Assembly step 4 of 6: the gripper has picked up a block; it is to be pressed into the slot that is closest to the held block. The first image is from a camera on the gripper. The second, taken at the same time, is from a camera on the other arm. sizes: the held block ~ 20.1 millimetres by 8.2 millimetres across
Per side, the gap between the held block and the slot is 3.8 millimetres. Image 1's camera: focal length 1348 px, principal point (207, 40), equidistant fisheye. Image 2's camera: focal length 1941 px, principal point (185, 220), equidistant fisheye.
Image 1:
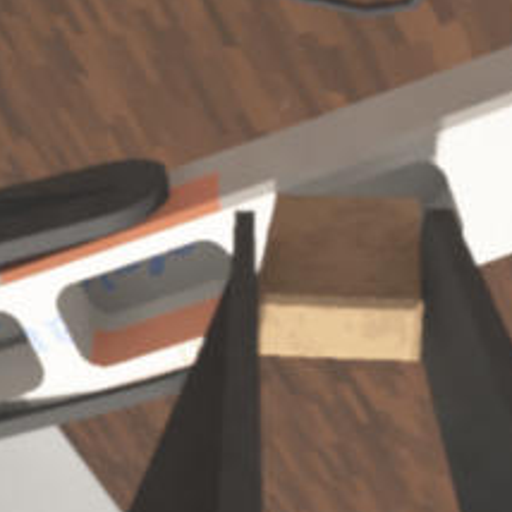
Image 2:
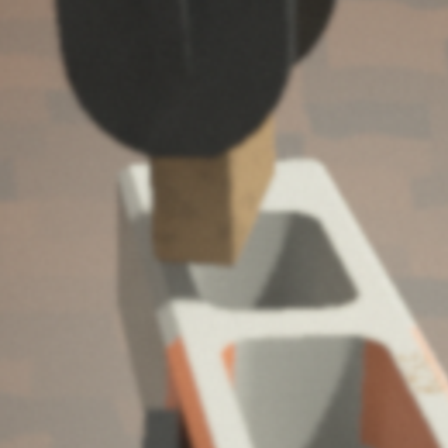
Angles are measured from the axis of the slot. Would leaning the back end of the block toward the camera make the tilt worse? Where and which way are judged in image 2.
Yes
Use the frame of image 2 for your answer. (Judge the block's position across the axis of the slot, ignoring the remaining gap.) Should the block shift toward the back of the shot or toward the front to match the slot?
Toward the back
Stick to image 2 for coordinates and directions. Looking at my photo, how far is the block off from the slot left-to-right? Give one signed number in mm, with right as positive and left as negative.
-5 mm
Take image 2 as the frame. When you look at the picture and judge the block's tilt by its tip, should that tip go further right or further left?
The tip should go further left.
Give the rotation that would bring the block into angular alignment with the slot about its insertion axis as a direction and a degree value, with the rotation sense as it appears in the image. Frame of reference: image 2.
anticlockwise 21 deg
